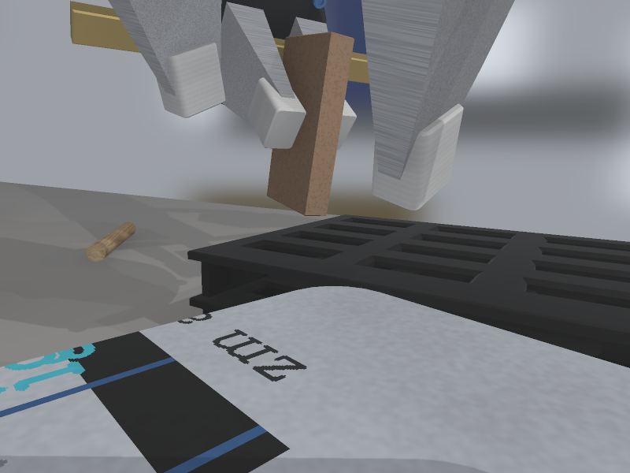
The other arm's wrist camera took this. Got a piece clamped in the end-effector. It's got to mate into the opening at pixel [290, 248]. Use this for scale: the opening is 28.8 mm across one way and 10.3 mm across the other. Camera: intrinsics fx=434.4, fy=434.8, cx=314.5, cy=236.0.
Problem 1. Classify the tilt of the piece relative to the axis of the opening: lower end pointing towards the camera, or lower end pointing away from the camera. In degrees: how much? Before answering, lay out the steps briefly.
If it were straight, the piece would be seen about 83° from end-on
It's seen about 78° from end-on
Its upper end leans 83 - 78 = 5° towards the camera, so its lower end points away from the camera
=> Away, 5 degrees
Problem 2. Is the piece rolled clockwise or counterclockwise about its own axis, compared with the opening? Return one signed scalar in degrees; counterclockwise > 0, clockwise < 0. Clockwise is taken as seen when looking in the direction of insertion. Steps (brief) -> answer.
Across its lower end, its midline runs from (284, 205) to (305, 205)
Matched to the opening, that would run from (287, 206) to (301, 204)
So it's rolled about 25° clockwise
=> -25
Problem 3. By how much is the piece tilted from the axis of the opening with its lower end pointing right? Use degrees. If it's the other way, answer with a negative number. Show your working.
Lower end at (294, 205)
50 mm back along its center line: (316, 50)
If it were straight, that would be at (296, 51)
The difference has a component of 19.6 px right
At about 3.13 px/mm, that's 19.6 / 3.13 = 6.3 mm
Its upper end leans asin(6.3 / 50) = 7° that way, so its lower end points left
=> -7
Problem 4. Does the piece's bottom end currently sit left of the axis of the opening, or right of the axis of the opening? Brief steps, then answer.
Lower end at (294, 205), opening at (290, 248)
Gap along the axis ≈ 12.2 mm
Pushed straight in, it lands at (294, 240)
Its miss has a component of 3.6 px right
Scale that way ≈ 2.99 px/mm
Offset = 3.6 / 2.99 = 1.2 mm
=> Right
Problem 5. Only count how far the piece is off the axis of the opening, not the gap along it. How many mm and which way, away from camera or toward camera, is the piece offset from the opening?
13.7 mm away from the camera.
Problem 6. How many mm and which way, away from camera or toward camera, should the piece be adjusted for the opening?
13.7 mm toward the camera.
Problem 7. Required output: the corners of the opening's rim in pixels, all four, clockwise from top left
(245, 245), (265, 240), (338, 251), (321, 257)
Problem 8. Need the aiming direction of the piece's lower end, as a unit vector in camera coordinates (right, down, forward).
[-0.15, 0.95, 0.27]
